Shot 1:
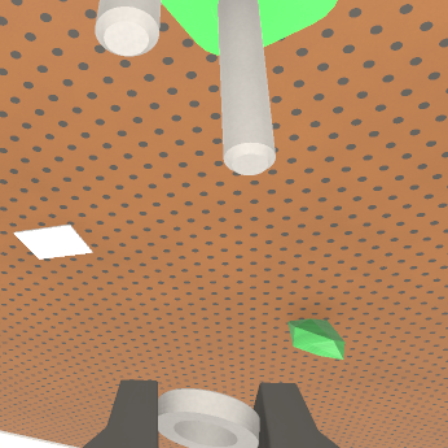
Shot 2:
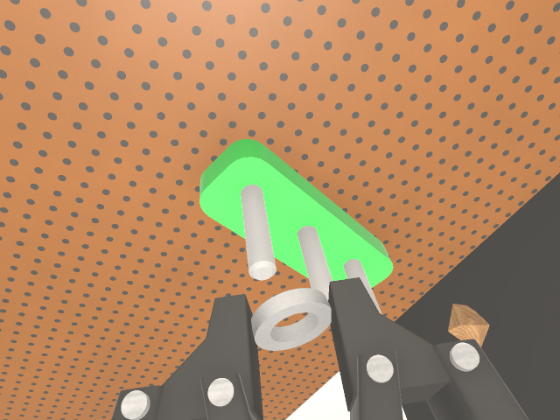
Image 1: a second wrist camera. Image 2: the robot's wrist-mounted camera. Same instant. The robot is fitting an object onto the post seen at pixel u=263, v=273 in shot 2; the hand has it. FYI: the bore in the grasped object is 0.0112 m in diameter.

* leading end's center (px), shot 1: [208, 410]
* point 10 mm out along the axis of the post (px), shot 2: [266, 297]

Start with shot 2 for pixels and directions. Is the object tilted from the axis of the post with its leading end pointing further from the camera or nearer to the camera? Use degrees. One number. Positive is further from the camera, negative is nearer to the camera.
-5.3

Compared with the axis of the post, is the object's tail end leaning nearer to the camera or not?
no
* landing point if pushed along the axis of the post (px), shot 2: [270, 213]
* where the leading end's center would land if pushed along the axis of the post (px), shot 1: [205, 233]
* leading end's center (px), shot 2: [289, 312]

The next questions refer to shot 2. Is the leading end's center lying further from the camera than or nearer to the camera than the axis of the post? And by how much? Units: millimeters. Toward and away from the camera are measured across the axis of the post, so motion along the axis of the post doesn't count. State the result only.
25.9 mm nearer

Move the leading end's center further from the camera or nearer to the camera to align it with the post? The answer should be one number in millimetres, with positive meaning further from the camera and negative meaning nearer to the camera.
25.9
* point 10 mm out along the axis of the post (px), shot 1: [253, 211]
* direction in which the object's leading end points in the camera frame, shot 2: [-0.30, -0.66, 0.69]

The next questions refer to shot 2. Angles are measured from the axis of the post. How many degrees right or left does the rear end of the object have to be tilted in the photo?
8.8° left.

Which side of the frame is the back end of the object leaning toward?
Right
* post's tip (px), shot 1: [250, 164]
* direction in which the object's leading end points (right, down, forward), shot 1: [0.21, -0.69, 0.69]

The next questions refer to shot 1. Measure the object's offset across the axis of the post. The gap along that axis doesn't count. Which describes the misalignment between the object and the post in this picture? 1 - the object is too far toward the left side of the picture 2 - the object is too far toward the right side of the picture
1

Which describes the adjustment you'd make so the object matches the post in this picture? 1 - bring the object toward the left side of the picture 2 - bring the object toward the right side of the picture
2
